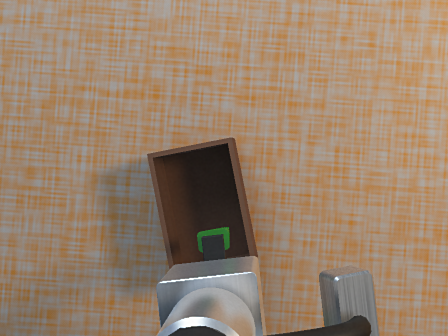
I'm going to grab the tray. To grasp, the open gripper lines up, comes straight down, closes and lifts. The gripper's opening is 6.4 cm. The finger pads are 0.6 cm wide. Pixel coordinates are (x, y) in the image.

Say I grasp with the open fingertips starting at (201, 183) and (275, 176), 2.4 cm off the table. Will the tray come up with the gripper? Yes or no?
Yes
